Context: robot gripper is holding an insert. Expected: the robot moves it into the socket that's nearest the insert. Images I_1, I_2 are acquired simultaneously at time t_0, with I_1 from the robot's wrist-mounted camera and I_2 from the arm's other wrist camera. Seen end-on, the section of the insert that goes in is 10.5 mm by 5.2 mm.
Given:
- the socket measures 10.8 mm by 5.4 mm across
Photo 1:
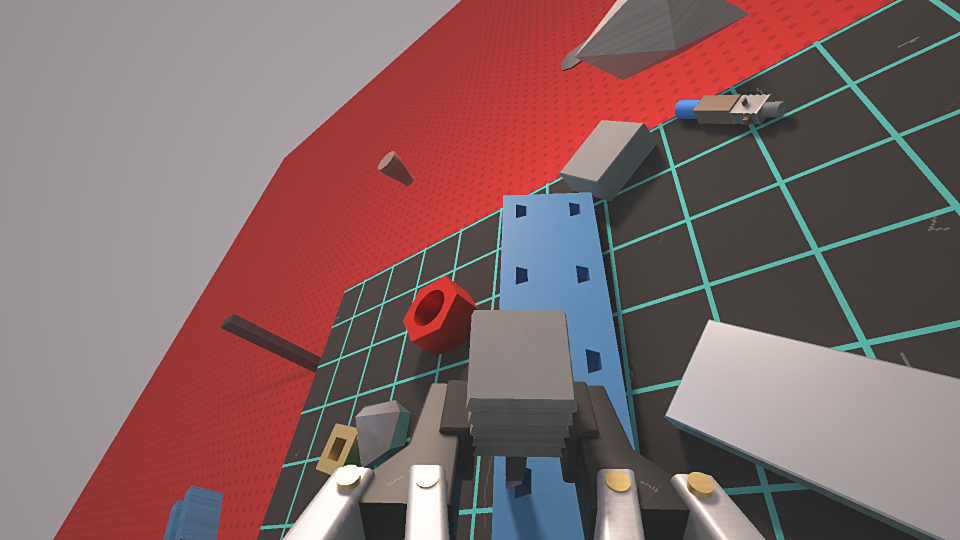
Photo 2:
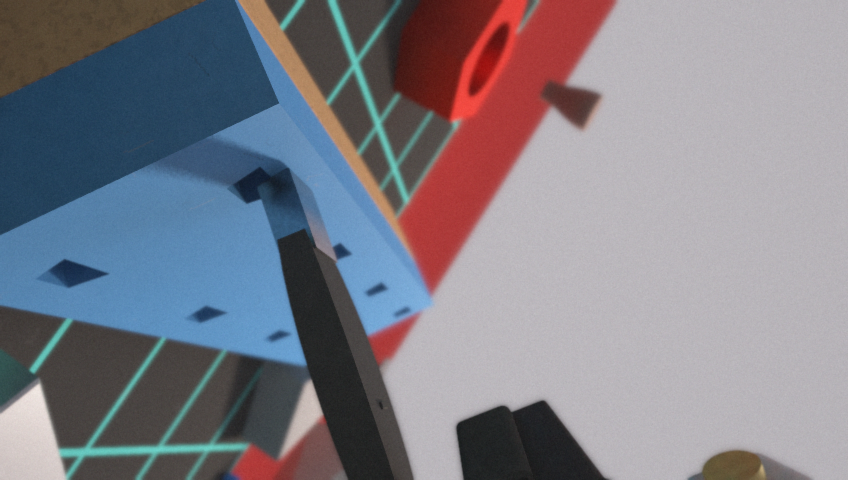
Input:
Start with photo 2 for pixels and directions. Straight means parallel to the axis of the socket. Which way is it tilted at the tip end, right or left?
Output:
right
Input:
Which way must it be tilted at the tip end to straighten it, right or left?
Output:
left
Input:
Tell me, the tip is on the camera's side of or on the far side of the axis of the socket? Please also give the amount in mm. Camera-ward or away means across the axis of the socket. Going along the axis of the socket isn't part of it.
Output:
far side, 2 mm
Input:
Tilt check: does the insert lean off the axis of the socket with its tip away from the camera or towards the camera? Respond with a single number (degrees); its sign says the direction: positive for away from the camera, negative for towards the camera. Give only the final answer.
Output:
-1
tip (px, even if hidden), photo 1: (513, 472)
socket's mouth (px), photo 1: (523, 480)
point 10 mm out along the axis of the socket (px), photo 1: (522, 471)
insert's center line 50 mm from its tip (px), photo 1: (517, 408)
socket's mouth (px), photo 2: (255, 188)
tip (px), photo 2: (283, 185)
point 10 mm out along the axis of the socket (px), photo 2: (282, 254)
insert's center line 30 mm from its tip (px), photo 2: (355, 395)
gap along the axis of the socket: 0 mm
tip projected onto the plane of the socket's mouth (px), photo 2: (282, 183)
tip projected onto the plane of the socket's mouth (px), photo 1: (513, 472)
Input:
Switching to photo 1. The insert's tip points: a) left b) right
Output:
a
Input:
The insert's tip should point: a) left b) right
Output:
b
